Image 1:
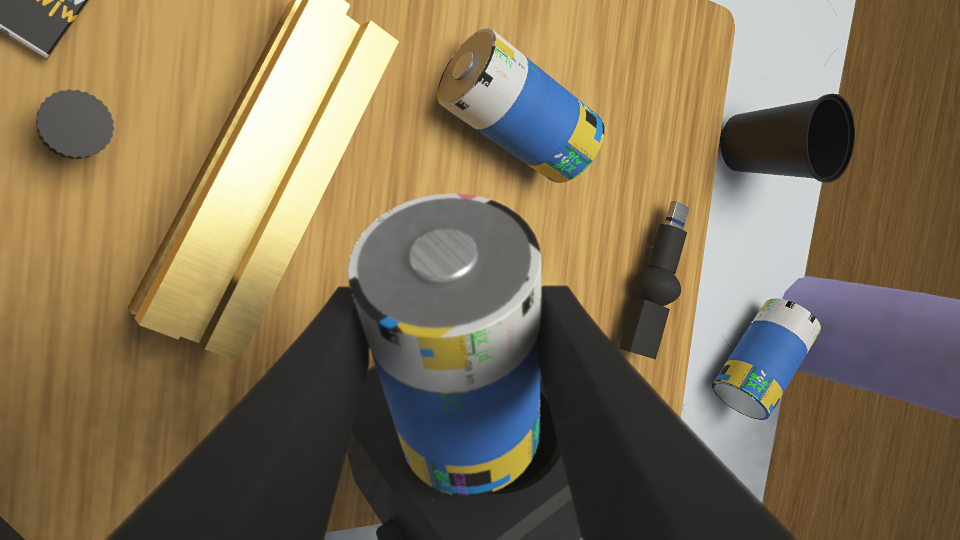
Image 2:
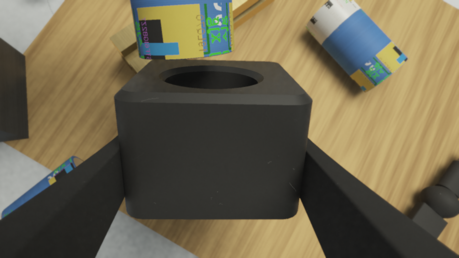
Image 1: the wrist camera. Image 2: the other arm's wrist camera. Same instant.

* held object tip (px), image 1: (470, 429)
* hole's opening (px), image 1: (492, 422)
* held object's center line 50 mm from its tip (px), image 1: (450, 297)
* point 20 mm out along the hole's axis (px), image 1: (495, 378)
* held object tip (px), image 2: (187, 53)
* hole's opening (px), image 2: (211, 75)
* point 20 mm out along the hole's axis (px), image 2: (212, 17)
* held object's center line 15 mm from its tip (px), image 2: (182, 7)
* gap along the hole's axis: 8.1 mm
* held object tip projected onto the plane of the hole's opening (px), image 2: (187, 76)
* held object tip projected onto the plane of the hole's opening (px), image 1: (469, 446)

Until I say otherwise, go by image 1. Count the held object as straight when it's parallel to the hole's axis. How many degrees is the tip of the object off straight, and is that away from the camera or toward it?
2°, away from the camera

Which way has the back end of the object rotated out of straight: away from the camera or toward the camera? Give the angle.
Toward the camera, 2°

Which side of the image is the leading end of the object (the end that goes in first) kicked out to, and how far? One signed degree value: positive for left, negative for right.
-5°

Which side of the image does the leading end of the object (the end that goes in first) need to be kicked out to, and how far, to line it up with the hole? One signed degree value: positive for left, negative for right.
5°

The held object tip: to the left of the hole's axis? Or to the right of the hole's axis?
left

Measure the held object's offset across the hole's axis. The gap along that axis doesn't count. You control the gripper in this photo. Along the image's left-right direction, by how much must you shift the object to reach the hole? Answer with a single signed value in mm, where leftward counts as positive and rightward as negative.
-5.4 mm

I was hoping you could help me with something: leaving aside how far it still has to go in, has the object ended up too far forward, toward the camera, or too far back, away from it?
forward

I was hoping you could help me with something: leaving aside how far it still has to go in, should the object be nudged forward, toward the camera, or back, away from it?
back

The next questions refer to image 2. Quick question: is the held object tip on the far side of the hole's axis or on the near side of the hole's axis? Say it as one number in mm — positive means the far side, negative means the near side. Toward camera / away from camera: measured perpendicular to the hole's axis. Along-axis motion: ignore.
-1.4
